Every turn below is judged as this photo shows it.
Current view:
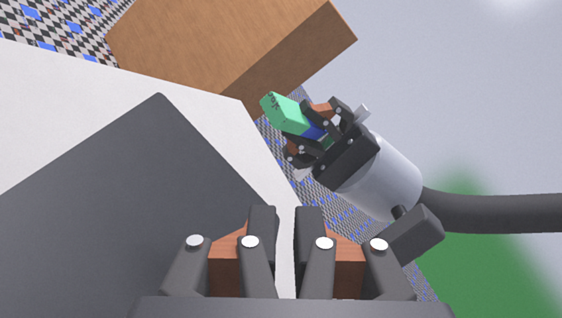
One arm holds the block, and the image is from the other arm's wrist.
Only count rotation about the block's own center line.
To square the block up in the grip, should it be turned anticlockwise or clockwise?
anticlockwise
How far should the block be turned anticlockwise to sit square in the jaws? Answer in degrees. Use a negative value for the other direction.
9
